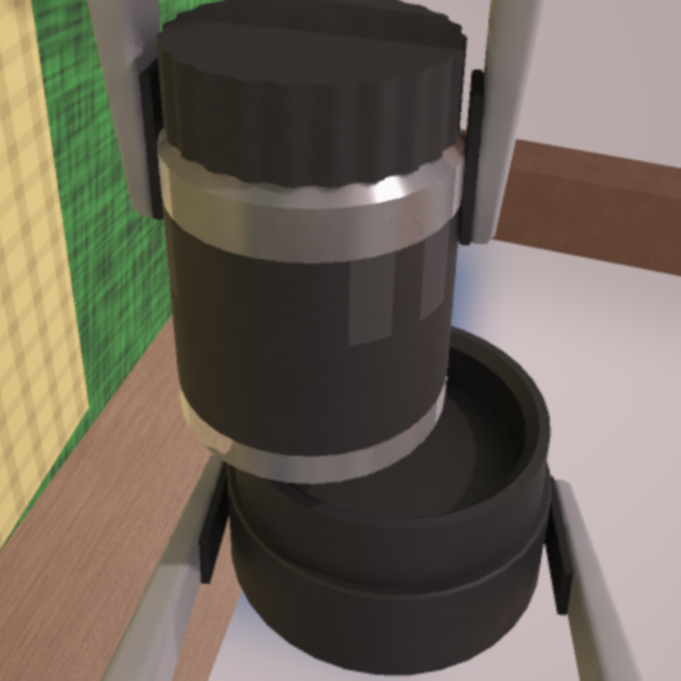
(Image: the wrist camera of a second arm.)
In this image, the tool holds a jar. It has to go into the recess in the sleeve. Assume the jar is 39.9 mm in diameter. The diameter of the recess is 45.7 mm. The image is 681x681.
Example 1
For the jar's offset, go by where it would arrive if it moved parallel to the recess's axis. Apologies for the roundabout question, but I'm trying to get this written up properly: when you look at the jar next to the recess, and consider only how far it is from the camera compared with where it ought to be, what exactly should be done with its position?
Move it farther from the camera

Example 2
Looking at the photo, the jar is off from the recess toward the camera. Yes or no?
Yes

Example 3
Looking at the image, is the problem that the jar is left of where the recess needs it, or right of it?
It's left of it.

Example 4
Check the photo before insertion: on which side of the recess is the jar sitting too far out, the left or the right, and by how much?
The left, 13 mm

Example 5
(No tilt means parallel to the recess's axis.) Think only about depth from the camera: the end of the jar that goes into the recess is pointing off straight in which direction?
Away from the camera
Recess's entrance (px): (391, 403)
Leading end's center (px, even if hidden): (313, 390)
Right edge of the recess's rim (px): (525, 407)
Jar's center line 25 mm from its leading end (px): (313, 252)
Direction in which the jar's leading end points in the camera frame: [-0.02, 0.90, 0.43]
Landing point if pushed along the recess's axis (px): (313, 444)
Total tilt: 3 degrees
